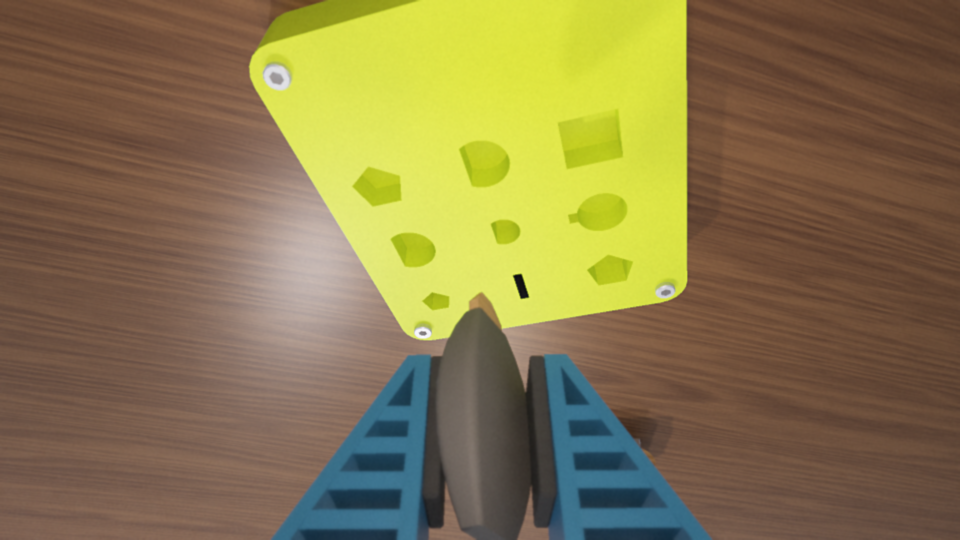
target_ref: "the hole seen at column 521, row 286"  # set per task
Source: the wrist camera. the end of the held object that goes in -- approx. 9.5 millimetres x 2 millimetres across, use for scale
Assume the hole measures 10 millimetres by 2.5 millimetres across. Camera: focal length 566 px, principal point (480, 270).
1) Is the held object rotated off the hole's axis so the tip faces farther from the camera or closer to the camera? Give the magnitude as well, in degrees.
0°

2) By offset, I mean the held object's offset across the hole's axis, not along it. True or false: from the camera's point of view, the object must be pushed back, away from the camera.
True

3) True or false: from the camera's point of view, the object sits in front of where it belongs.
True

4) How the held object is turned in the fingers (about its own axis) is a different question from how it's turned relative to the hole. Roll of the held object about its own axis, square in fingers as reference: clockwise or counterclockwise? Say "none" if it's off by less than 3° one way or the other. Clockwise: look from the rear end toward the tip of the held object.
counterclockwise

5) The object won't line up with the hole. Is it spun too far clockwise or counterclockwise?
It's spun 14° too far counterclockwise.

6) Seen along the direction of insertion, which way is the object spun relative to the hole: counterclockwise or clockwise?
It's spun counterclockwise.

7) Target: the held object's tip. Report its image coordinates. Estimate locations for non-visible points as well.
(485, 297)

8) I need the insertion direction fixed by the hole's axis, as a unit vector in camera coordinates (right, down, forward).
[0.00, -0.73, 0.68]

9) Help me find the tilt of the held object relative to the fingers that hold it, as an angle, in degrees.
0°

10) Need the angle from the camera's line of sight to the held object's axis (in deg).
50°

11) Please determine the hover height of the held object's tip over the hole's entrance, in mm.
27 mm

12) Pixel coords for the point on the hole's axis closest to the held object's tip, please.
(527, 376)

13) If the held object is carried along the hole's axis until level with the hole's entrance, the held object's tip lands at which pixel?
(484, 204)

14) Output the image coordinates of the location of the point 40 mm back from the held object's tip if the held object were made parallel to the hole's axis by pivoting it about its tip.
(488, 516)
